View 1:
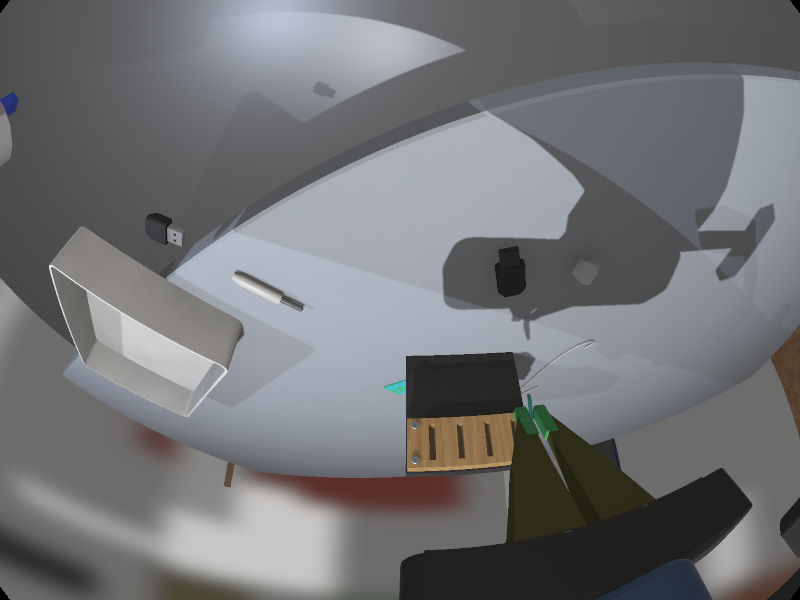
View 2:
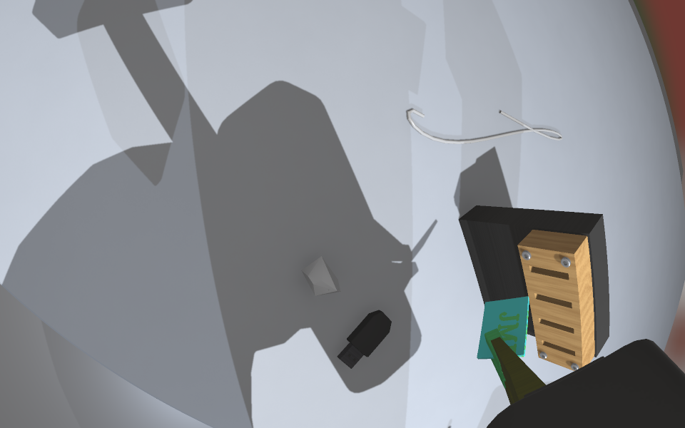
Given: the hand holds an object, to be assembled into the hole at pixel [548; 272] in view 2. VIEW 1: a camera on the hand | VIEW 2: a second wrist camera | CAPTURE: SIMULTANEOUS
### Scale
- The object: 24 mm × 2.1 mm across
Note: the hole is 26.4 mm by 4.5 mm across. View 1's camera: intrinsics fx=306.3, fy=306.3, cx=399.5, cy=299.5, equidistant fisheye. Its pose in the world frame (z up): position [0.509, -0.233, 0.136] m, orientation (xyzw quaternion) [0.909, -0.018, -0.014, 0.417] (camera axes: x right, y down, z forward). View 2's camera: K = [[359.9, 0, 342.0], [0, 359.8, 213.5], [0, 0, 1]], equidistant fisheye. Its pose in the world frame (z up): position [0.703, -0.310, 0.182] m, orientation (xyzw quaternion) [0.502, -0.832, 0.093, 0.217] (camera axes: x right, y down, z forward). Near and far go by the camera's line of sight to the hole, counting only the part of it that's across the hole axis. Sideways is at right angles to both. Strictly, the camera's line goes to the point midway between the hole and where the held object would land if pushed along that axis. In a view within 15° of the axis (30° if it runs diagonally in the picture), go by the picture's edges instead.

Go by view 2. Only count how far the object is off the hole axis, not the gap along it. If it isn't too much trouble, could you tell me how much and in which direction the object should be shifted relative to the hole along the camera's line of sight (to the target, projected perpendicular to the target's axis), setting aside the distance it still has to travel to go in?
3.2 mm toward the camera

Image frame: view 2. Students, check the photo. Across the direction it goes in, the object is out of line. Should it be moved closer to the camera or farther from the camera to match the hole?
Closer

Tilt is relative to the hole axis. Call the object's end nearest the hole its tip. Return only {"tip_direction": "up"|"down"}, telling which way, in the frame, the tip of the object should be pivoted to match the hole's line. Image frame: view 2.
{"tip_direction": "down"}

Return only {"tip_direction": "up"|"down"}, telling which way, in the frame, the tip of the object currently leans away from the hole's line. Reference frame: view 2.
{"tip_direction": "up"}

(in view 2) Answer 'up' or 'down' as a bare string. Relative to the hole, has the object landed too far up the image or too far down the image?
up
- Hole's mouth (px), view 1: (515, 436)
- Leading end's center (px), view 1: (530, 411)
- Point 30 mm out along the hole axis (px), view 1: (528, 423)
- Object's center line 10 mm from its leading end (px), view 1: (530, 414)
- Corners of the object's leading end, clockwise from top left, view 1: (526, 394), (530, 393), (533, 429), (530, 429)
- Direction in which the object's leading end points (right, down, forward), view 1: [0.38, 0.20, 0.90]
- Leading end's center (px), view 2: (506, 300)
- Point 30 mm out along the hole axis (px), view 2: (519, 306)
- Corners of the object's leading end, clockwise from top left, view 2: (485, 301), (528, 295), (529, 298), (486, 303)
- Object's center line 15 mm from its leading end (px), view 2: (504, 326)
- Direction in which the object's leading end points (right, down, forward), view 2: [0.32, -0.72, 0.61]
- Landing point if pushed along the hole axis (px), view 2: (537, 267)
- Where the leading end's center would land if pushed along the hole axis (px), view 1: (517, 426)

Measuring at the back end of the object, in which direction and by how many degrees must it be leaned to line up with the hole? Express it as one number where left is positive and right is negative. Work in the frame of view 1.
-20°

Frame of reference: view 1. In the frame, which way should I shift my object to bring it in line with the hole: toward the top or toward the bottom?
bottom
